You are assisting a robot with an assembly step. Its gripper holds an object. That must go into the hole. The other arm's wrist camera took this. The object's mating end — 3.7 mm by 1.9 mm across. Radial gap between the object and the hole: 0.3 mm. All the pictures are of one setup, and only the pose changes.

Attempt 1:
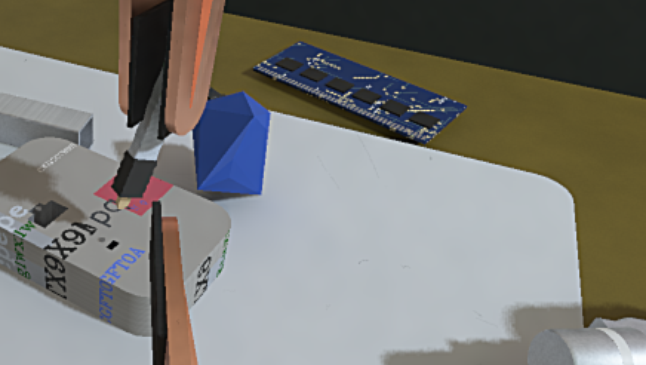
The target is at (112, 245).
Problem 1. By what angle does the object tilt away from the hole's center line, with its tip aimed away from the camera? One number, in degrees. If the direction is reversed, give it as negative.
-10
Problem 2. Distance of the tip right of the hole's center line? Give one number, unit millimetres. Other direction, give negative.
+2.0
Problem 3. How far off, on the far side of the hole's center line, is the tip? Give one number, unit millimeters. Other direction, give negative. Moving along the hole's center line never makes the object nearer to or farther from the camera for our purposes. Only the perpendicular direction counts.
+2.8
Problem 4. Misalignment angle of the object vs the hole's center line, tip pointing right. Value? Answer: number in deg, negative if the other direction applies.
-19

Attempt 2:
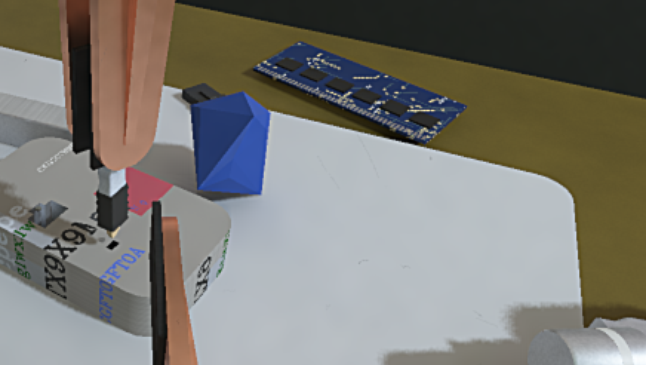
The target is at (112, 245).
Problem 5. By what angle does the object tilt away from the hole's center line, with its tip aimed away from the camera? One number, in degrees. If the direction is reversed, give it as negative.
-1
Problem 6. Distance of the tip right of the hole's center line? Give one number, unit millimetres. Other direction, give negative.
+0.1
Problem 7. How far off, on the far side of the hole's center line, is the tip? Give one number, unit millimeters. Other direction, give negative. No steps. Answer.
-1.9
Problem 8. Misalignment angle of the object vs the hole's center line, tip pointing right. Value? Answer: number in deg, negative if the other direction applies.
+2

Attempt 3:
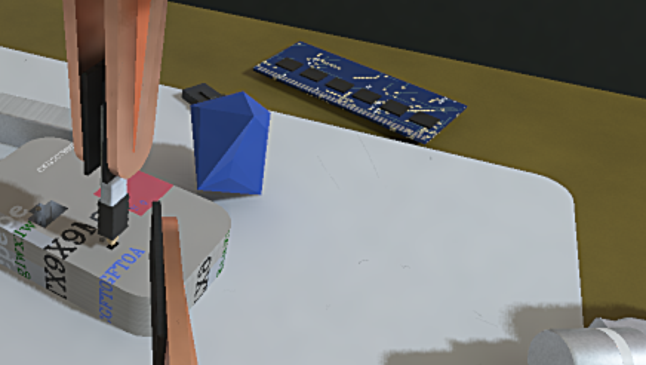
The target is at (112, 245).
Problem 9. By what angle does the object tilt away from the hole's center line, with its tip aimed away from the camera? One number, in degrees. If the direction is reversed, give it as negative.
0
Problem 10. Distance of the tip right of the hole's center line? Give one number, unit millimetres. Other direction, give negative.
0.0
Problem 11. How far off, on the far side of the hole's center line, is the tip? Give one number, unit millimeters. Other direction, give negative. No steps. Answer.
0.0
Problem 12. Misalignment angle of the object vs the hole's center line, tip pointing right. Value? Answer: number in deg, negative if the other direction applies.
0

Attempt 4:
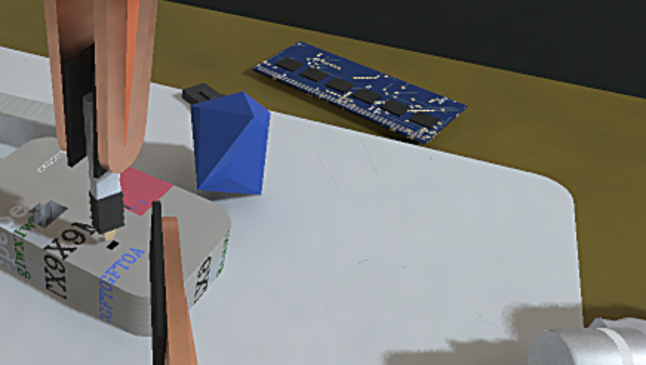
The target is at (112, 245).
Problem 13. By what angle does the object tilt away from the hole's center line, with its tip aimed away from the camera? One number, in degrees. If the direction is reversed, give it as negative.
0
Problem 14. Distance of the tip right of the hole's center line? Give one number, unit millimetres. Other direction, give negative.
-1.1
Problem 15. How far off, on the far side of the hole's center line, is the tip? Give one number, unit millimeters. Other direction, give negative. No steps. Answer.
-1.4
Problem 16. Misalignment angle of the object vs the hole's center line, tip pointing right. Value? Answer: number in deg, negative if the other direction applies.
+4

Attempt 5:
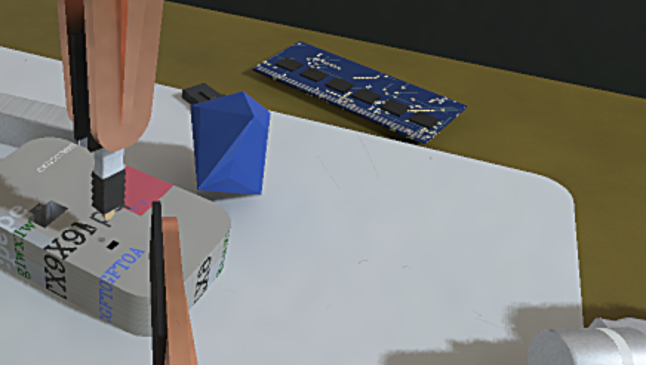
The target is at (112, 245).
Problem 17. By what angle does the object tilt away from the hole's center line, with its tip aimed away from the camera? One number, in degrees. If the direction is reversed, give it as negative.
0
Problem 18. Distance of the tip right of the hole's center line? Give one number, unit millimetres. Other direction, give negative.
-1.5
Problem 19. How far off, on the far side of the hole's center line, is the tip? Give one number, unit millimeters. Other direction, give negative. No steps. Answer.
+3.1
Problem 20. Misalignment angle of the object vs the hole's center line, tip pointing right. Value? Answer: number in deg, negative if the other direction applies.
0

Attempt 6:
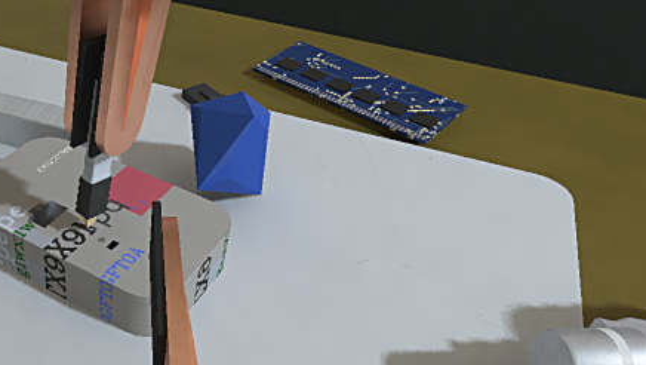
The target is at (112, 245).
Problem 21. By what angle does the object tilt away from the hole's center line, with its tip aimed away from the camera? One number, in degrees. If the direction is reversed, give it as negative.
-3
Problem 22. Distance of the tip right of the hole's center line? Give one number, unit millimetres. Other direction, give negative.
-7.5
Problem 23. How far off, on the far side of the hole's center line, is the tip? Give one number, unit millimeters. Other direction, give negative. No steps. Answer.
+6.0
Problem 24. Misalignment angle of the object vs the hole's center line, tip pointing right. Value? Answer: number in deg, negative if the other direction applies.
-7

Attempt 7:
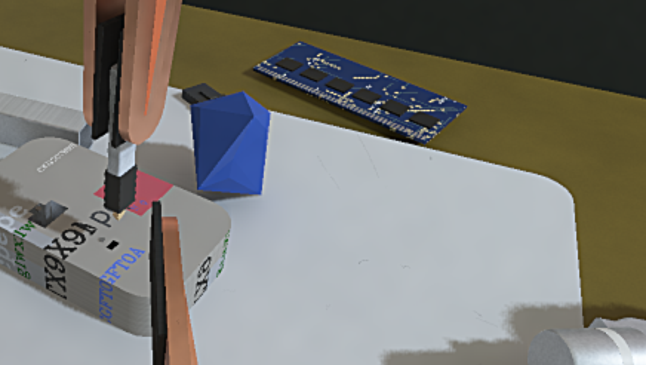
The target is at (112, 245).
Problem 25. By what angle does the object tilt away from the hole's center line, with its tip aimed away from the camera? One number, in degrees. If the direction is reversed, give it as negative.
-1
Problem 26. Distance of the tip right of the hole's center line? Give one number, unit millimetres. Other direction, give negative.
+1.7
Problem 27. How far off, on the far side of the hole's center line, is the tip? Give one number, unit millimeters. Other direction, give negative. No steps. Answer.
0.0
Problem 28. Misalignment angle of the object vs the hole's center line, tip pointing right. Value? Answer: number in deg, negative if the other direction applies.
-1
